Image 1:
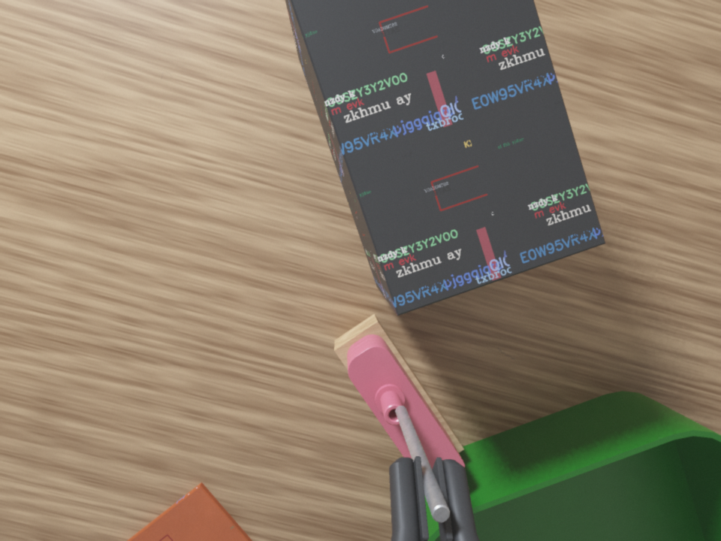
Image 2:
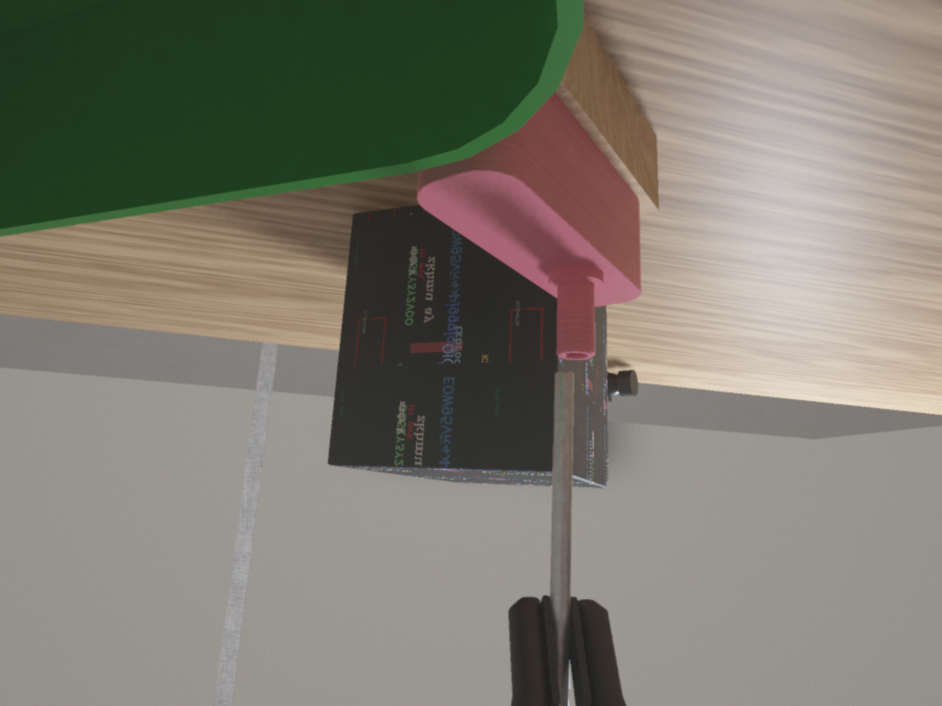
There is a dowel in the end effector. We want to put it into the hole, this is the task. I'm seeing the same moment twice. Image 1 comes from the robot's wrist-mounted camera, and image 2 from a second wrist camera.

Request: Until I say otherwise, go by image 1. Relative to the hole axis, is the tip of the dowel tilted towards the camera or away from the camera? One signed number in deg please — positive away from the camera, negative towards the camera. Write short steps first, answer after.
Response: Tip at (400, 410)
50 mm back along its center line: (426, 476)
If it were straight, that would be at (425, 480)
The difference has a component of 3.9 px towards the camera
At about 3.55 px/mm, that's 3.9 / 3.55 = 1.1 mm
Its rear end leans asin(1.1 / 50) = 1° that way, so its tip points away from the camera
So: 1
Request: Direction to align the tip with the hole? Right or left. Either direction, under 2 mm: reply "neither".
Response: Left
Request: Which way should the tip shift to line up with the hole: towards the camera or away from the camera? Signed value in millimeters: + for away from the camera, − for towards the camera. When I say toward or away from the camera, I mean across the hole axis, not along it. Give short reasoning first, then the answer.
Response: Image 1: tip at (400, 410), hole at (394, 415)
Image 2: tip at (564, 372), hole at (575, 355)
Let g be the gap along the axis, d the offset away from image 1's camera, and s the offset to the right in image 1
s ≈ 2.8 mm
In image 1 it looks -0.9 mm out along the axis: 0.39 g + 0.92 d - 0.02 s = -0.9
In image 2 it looks 3.7 mm out along the axis: 0.97 g - 0.24 d + 0.04 s = 3.7
Solving: g = 3.1 mm, d = -2.2 mm
So: 2.2
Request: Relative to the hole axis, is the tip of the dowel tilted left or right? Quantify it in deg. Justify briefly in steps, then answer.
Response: Tip at (400, 410)
50 mm back along its center line: (426, 476)
If it were straight, that would be at (425, 480)
The difference has a component of 2.4 px right
At about 3.71 px/mm, that's 2.4 / 3.71 = 0.6 mm
Its rear end leans asin(0.6 / 50) = 1° that way, so its tip points left
So: Left, 1 deg
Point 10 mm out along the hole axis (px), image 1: (398, 426)
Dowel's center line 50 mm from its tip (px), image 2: (559, 614)
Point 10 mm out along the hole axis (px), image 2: (575, 401)
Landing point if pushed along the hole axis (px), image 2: (564, 358)
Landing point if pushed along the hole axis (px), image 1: (399, 407)
